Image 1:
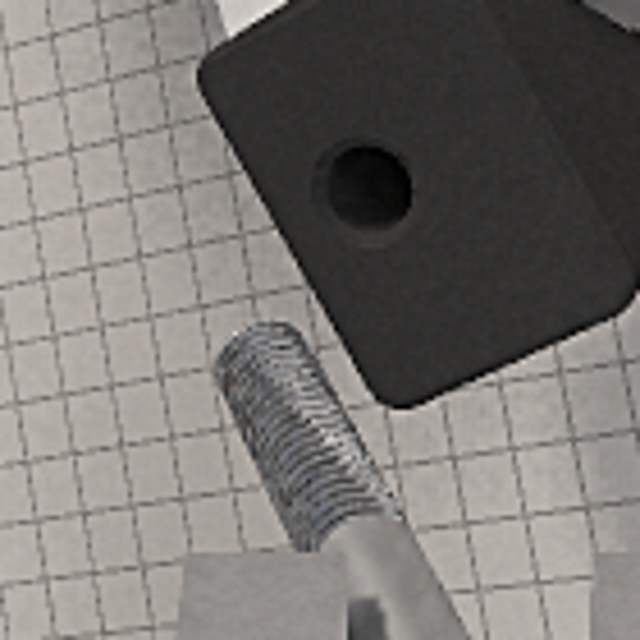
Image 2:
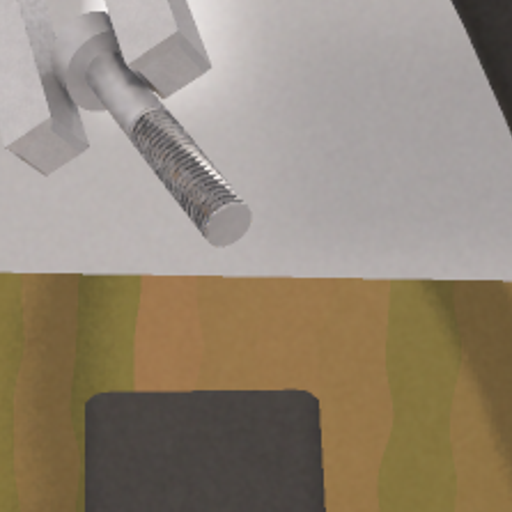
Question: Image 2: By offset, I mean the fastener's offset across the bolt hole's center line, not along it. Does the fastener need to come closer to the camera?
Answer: Yes.

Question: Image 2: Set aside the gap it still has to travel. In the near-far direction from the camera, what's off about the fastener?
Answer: It's too far from the camera.

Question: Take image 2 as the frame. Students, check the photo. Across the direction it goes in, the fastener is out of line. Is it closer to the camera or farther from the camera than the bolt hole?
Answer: Farther

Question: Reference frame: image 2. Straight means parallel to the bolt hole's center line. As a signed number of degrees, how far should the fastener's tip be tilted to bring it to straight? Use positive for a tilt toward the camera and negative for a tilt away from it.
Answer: -25°

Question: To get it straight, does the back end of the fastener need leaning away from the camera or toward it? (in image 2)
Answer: Toward the camera

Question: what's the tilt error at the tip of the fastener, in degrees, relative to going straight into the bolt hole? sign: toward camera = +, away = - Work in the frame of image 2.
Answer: +25°

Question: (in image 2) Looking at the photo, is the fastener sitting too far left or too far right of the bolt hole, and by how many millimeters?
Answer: Too far right, 1.5 mm

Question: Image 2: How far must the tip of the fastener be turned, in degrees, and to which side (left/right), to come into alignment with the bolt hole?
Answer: 26 degrees, left

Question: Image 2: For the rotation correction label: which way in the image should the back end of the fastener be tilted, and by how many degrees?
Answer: Right, 26°
